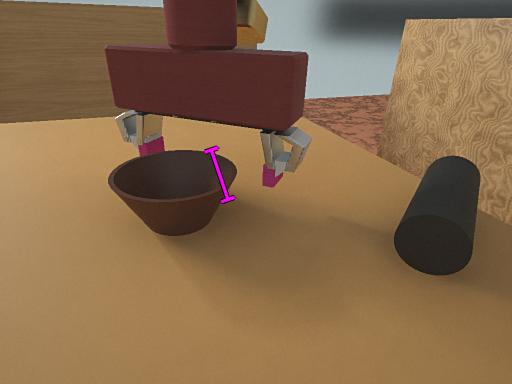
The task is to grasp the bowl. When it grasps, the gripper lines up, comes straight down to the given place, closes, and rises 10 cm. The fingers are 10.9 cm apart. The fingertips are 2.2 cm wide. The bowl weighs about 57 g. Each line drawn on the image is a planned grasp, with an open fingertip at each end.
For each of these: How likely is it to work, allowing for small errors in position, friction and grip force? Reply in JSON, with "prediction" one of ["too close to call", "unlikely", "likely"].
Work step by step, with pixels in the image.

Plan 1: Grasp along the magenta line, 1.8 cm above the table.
Open fingertips: (211, 149) and (228, 199)
Way in: a finger hits the bowl at (233, 179).
Answer: {"prediction": "unlikely"}
